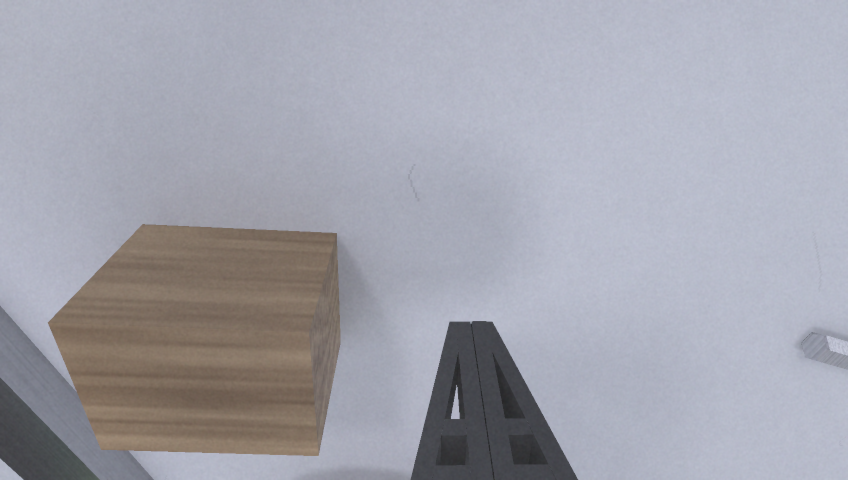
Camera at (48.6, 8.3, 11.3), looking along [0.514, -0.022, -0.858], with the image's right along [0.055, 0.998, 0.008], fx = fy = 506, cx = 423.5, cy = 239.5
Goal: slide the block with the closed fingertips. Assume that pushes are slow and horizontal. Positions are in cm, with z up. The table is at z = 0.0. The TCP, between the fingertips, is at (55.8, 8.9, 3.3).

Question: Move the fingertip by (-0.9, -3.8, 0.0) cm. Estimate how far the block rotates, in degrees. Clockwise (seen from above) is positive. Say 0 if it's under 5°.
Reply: -13

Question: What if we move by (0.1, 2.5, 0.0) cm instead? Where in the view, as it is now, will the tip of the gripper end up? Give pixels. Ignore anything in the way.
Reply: (589, 335)

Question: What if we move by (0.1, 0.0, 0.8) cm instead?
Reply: (473, 365)
